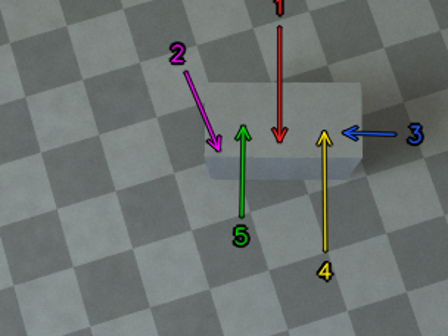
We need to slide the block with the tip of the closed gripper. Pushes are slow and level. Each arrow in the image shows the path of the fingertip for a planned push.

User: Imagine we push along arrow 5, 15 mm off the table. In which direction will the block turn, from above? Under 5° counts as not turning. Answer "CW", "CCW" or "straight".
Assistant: CW
